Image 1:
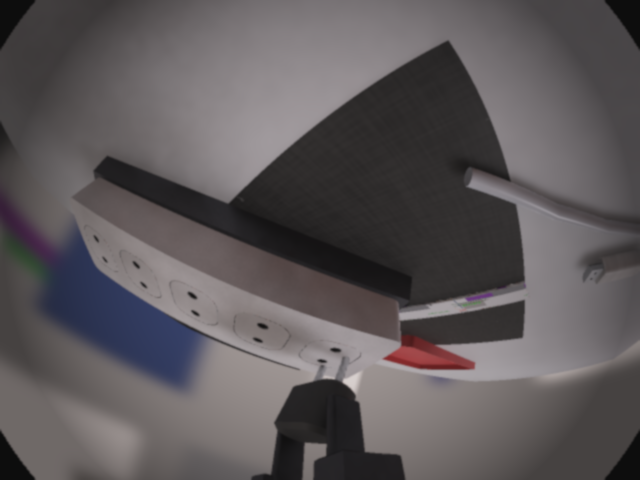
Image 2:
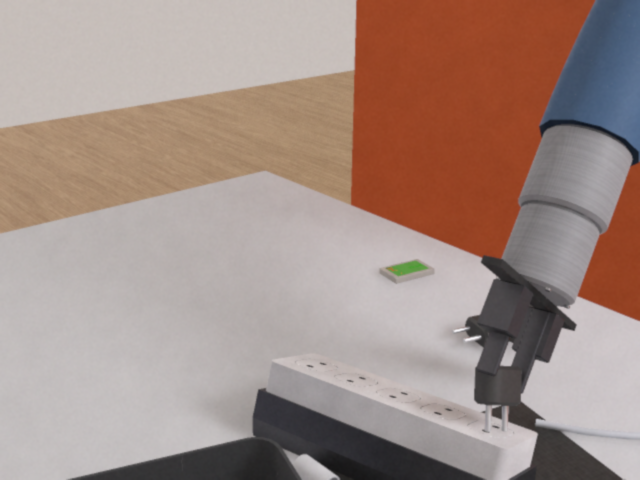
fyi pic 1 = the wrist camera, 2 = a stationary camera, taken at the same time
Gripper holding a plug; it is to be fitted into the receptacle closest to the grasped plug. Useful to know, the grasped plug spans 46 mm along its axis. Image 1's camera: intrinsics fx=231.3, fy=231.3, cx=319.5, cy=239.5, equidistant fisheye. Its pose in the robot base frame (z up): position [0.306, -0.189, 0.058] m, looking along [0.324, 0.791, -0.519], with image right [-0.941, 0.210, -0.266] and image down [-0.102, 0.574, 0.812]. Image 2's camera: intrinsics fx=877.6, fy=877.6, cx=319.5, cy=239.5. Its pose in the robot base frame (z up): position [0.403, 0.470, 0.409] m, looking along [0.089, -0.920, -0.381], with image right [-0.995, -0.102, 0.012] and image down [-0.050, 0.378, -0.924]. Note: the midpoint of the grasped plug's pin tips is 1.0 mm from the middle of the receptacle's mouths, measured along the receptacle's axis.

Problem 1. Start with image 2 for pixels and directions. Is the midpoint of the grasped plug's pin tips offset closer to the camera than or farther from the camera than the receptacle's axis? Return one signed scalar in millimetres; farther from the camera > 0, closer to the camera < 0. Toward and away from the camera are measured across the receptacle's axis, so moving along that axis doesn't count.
-6

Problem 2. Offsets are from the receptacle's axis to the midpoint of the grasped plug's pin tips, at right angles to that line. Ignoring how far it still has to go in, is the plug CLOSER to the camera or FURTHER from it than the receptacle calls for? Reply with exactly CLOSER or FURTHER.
CLOSER

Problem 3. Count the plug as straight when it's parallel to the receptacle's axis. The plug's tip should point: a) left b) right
a

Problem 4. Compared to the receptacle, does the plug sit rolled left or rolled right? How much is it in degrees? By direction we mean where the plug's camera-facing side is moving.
Left, 17°

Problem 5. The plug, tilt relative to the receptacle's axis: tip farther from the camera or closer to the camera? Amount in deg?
Closer, 11°

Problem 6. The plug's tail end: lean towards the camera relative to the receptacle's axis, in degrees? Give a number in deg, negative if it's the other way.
-11

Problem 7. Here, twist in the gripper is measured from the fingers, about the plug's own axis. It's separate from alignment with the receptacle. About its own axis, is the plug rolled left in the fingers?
Yes
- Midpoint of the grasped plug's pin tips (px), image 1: (334,362)
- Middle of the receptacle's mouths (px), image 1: (328,356)
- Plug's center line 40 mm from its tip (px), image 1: (308,426)
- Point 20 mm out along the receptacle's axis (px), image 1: (322,391)
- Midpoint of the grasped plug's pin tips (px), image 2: (496,431)
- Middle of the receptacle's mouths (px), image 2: (490,429)
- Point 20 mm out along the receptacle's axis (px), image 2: (497,402)
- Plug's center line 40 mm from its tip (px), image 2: (498,373)
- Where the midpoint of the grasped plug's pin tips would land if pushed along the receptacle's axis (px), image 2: (495,432)
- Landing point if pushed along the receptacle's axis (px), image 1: (334,361)
